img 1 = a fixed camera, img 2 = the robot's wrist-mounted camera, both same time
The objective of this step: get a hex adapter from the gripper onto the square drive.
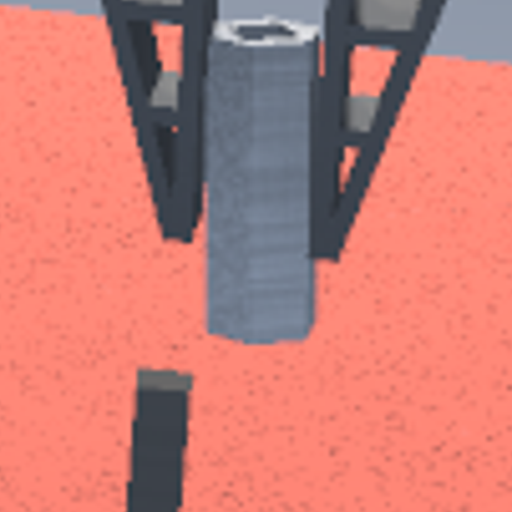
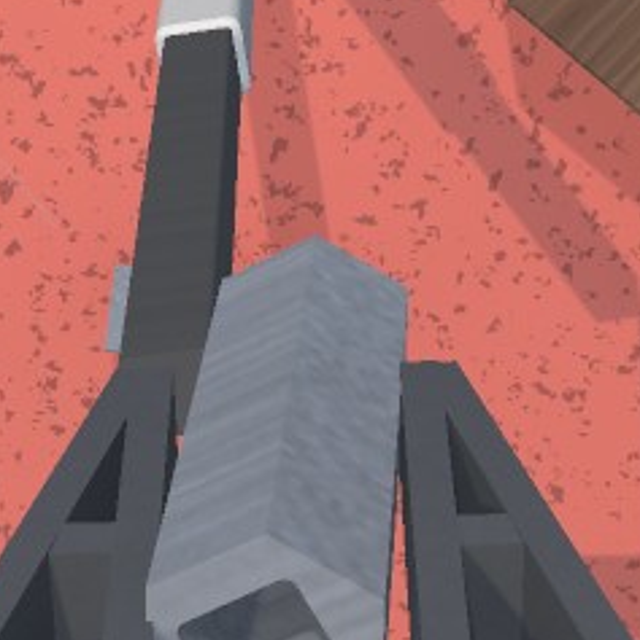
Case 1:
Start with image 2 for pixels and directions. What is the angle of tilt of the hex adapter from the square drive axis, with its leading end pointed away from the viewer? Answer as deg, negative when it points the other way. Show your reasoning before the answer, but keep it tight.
If it were straight, the hex adapter would be seen about 28° from end-on
It's seen about 27° from end-on
Its rear end leans 28 - 27 = 1° toward the viewer, so its leading end points away from the viewer
Answer: 1
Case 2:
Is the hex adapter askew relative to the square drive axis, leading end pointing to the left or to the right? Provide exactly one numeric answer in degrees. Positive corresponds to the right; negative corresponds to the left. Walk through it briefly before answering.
Leading end at (314, 330)
30 mm back along its center line: (274, 588)
If it were straight, that would be at (320, 598)
The difference has a component of 46.7 px to the left
At about 19.14 px/mm, that's 46.7 / 19.14 = 2.4 mm
Its rear end leans asin(2.4 / 30) = 5° that way, so its leading end points to the right
Answer: 5
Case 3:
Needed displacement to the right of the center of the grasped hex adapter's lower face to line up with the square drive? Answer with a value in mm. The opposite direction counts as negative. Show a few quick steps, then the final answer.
Leading end at (314, 330), square drive at (171, 394)
Gap along the axis ≈ 5.3 mm
Pushed straight on, it lands at (313, 292)
Its miss has a component of 137.9 px to the right
Scale that way ≈ 14.97 px/mm
Offset = 137.9 / 14.97 = 9.2 mm
Answer: -9.2
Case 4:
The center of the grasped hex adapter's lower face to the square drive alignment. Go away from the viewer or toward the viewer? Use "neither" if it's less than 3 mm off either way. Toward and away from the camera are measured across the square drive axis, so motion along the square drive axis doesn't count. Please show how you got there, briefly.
Image 2: leading end at (314, 330), square drive at (171, 394)
Image 1: leading end at (260, 328), square drive at (164, 379)
Let g be the gap along the axis, d the offset away from image 2's camera, and s the offset to the right in image 2
s ≈ 9.2 mm
In image 2 it looks -4.9 mm out along the axis: 0.49 g + 0.87 d - 0.05 s = -4.9
In image 1 it looks 7.1 mm out along the axis: 0.93 g - 0.35 d - 0.07 s = 7.1
Solving: g = 5.3 mm, d = -8.1 mm
Answer: away
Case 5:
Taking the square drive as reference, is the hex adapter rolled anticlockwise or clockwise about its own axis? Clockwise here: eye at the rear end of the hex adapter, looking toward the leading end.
anticlockwise
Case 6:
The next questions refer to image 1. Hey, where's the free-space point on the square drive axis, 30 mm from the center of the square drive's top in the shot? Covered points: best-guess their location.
(184, 135)
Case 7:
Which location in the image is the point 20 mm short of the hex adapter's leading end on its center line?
(261, 164)
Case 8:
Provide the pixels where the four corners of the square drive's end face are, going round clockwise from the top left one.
(137, 367), (192, 372), (191, 392), (135, 386)
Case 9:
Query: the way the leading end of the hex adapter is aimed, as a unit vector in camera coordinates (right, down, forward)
[0.04, 0.97, 0.23]
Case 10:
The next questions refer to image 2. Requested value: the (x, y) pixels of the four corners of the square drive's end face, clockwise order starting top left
(116, 360), (210, 346), (226, 429), (133, 442)
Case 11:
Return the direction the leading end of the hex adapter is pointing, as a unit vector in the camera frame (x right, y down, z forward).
[0.07, -0.30, 0.95]
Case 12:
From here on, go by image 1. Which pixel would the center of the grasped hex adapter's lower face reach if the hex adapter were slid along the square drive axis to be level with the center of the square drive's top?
(256, 370)
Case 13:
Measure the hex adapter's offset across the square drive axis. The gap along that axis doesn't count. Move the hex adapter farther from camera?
No
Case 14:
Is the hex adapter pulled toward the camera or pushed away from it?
pushed
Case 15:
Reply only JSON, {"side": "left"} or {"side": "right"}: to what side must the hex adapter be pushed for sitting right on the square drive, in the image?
{"side": "left"}
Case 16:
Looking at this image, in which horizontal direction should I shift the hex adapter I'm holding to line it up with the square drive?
To the left.
